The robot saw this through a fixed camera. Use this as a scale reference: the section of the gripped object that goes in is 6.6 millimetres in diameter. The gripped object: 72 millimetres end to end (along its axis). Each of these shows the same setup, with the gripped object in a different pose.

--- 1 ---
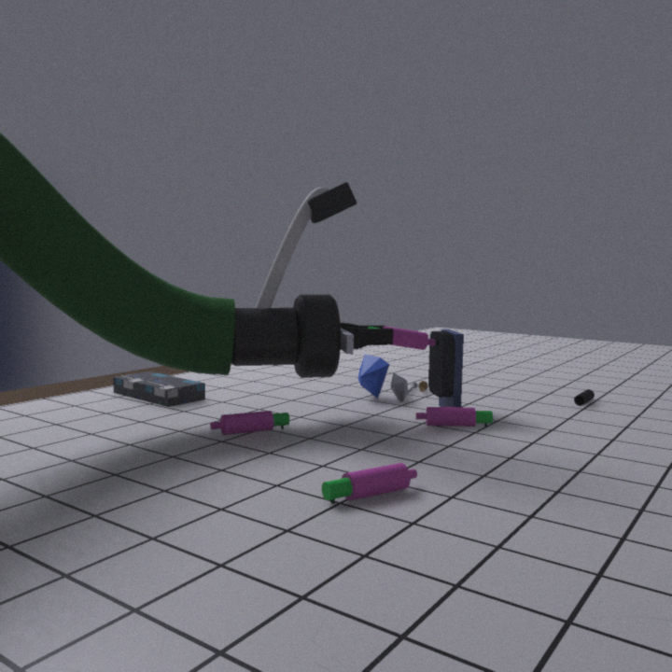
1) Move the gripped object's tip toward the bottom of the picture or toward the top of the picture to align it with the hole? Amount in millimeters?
1 mm down
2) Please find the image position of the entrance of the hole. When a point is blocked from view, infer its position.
[437, 343]

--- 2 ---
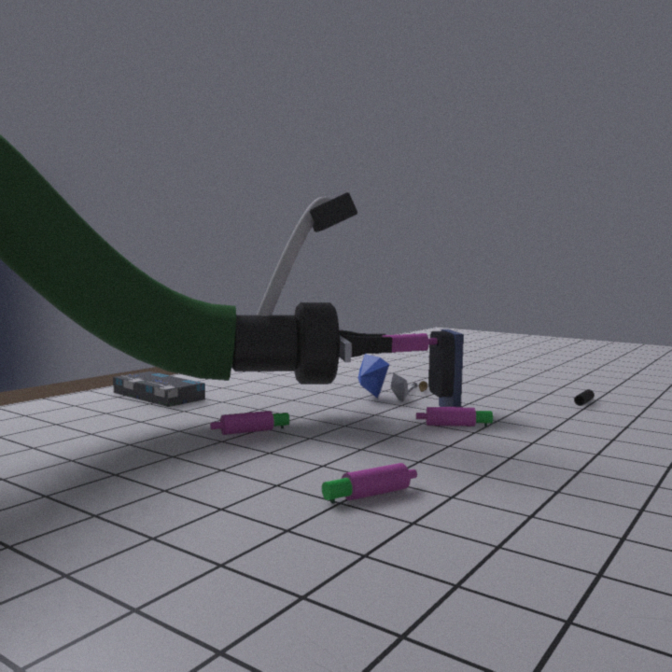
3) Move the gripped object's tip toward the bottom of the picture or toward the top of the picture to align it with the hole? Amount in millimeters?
2 mm down
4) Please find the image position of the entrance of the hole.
[437, 343]

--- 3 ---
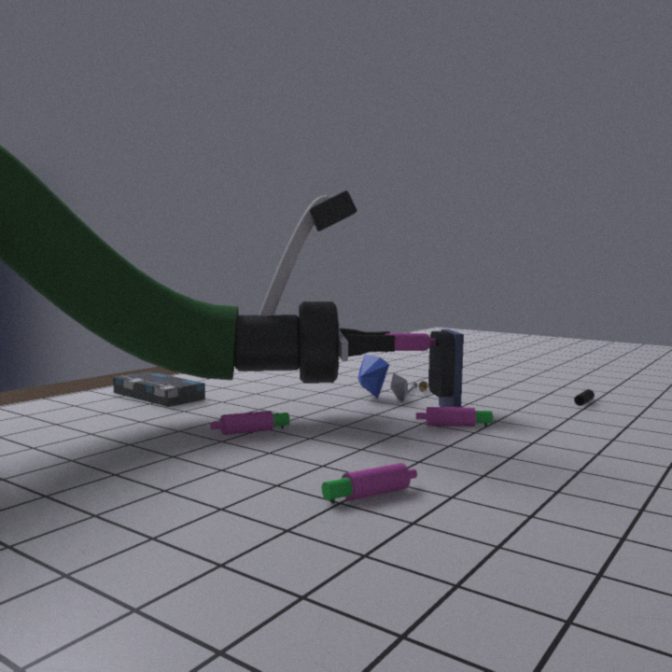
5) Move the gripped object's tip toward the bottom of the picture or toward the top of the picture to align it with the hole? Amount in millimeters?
1 mm down
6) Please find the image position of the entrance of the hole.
[437, 343]
